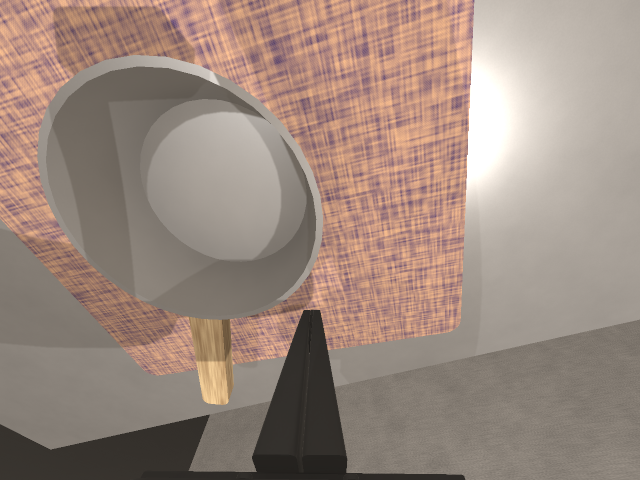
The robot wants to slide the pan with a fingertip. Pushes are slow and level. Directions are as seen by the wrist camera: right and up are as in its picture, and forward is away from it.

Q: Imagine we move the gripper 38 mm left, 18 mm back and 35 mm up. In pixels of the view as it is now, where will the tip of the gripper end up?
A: [248, 266]

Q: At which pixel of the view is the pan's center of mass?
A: [216, 211]

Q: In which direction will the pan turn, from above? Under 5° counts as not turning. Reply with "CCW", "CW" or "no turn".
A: no turn
